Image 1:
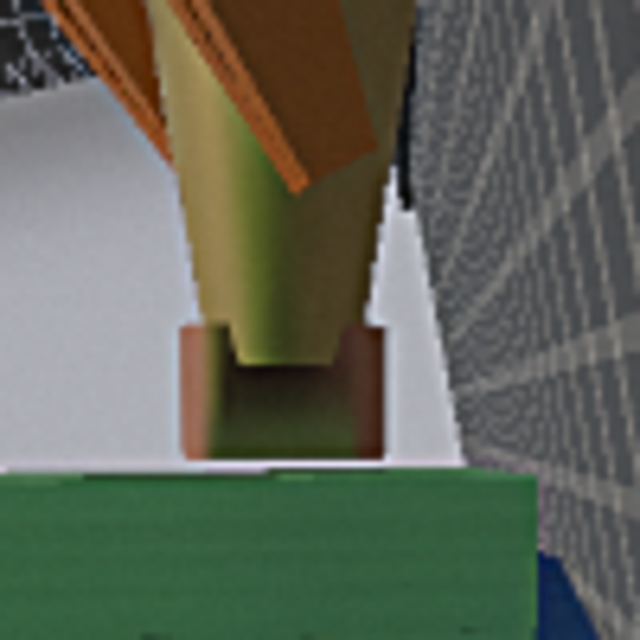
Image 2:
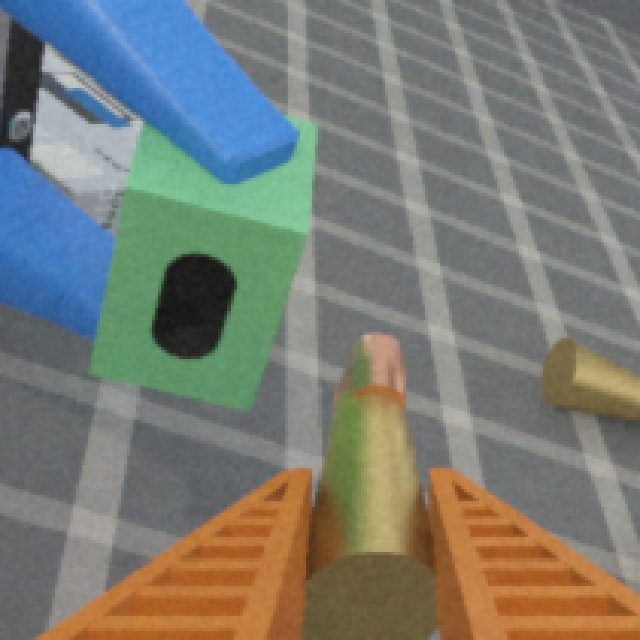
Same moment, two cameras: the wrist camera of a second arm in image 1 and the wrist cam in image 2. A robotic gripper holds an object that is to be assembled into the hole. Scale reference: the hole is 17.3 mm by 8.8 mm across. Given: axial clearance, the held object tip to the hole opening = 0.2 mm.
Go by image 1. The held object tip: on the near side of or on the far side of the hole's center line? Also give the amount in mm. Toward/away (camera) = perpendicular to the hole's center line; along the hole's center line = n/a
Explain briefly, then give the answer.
Image 1: tip at [284, 461], hole at [234, 473]
Image 2: tip at [368, 375], hole at [192, 308]
Let g be the gap along the axis, d the offset away from image 1's camera, and s the offset to the right in image 1
s ≈ 3.2 mm
In image 1 it looks 0.8 mm out along the axis: 1.0 g + 0.03 d = 0.8
In image 2 it looks 23.4 mm across the axis (right is positive): 1.0 d - 0.09 s = 23.4
Solving: g = 0.1 mm, d = 23.7 mm
Final answer: 23.7 mm to the far side
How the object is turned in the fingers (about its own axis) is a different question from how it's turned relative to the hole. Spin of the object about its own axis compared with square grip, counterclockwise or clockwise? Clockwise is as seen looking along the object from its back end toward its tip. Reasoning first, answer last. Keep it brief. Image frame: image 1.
Across its tip, its midline runs from [187, 461] to [380, 461]
Square in the fingers, that would run from [190, 461] to [373, 461]
So it's rolled about 17° clockwise
Final answer: clockwise
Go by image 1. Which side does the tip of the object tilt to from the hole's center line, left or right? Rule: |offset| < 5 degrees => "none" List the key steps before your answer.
Tip at [284, 461]
10 mm back along its center line: [283, 323]
If it were straight, that would be at [282, 323]
The difference has a component of 1.3 px right
At about 13.67 px/mm, that's 1.3 / 13.67 = 0.1 mm
Its back end leans asin(0.1 / 10) = 1° that way, so its tip points left
Final answer: none
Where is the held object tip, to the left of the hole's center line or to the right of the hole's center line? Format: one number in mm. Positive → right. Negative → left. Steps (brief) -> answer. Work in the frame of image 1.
Tip at [284, 461], hole at [234, 473]
Gap along the axis ≈ 0.2 mm
Pushed straight in, it lands at [284, 464]
Its miss has a component of 49.6 px right
Scale that way ≈ 15.31 px/mm
Offset = 49.6 / 15.31 = 3.2 mm
Final answer: +3.2
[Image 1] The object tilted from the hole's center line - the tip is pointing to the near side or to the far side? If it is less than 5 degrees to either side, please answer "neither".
neither
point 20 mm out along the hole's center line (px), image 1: [226, 101]
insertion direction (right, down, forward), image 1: [0.01, 0.99, 0.15]
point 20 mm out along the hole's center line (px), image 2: [173, 421]
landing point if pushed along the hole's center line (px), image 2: [368, 374]
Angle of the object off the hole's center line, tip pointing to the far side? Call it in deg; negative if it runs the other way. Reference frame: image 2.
-1
